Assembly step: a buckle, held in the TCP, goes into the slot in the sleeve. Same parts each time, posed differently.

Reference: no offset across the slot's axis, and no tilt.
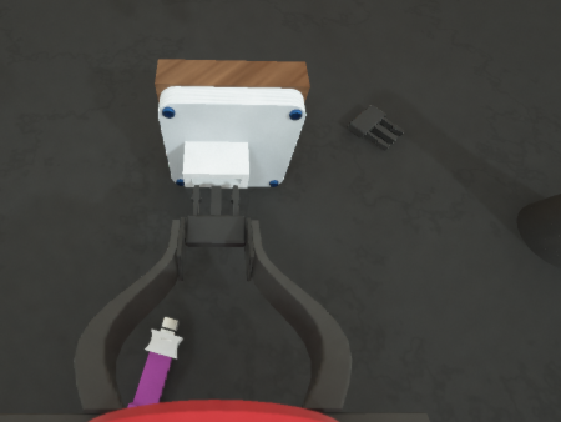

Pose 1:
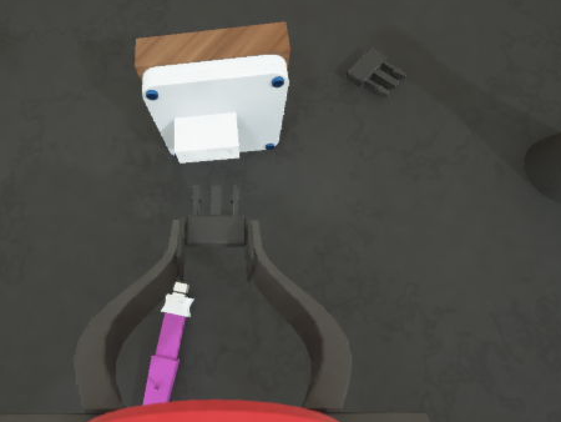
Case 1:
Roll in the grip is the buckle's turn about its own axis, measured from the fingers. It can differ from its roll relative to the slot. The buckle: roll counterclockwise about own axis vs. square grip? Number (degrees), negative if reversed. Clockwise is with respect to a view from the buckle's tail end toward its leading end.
0
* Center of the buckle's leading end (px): [216, 187]
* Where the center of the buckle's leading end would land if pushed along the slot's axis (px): [214, 153]

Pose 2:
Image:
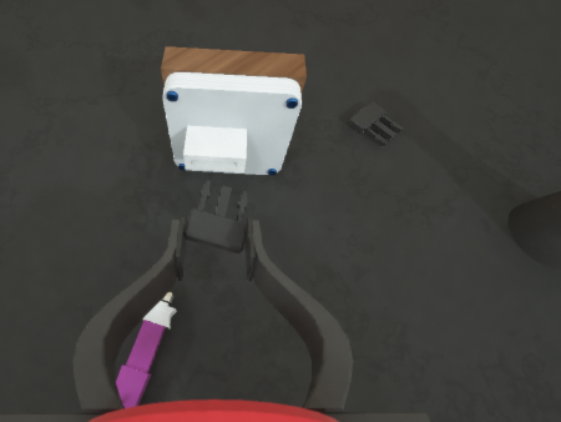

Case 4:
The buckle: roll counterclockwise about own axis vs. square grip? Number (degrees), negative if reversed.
-10
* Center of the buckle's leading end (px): [226, 188]
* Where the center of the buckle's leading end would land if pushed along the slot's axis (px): [228, 160]
